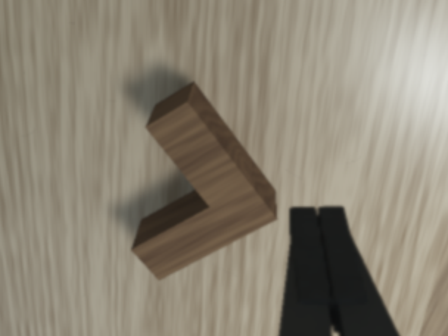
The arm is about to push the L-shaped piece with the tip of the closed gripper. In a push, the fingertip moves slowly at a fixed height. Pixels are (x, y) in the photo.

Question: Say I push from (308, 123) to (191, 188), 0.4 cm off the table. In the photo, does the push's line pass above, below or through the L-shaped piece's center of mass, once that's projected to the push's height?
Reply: Through it

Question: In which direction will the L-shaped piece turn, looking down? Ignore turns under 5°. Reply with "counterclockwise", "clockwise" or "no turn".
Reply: no turn
